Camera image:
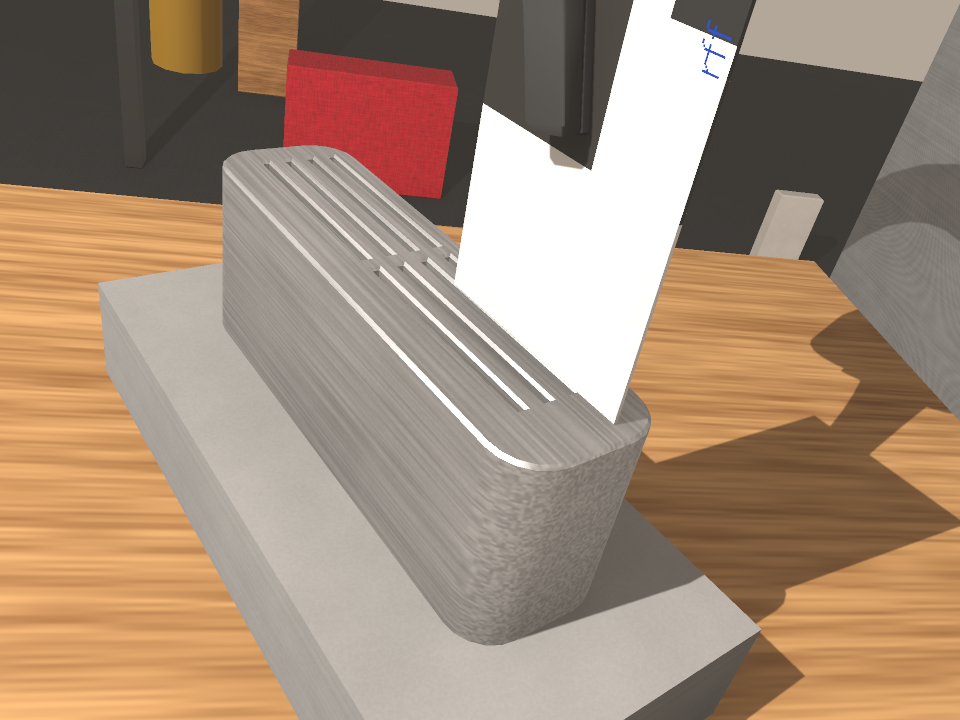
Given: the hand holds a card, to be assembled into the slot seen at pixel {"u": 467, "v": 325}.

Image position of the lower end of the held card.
(528, 347)
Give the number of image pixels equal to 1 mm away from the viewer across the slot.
2.5
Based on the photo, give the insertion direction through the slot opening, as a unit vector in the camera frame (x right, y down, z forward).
[-0.17, 0.80, 0.57]
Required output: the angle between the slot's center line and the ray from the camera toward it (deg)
58°
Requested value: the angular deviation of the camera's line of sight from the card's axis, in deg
56°
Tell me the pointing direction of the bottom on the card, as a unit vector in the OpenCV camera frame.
[-0.15, 0.80, 0.58]
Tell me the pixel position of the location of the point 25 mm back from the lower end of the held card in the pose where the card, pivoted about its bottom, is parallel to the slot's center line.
(554, 242)
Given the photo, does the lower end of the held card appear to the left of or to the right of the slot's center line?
Right
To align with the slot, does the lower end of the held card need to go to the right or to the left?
Left
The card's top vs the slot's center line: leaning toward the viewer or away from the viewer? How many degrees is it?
Toward, 1°
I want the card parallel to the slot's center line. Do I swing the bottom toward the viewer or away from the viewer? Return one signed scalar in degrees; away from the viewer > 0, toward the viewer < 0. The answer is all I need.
-1
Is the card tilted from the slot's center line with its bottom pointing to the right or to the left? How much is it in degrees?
Right, 1°
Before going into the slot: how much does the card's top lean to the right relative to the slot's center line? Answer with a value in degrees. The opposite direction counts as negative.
-1
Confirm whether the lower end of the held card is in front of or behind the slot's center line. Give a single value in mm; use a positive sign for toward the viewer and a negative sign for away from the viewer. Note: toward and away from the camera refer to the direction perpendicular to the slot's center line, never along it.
3.6
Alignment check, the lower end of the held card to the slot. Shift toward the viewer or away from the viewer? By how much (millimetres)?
Away, 3.6 mm
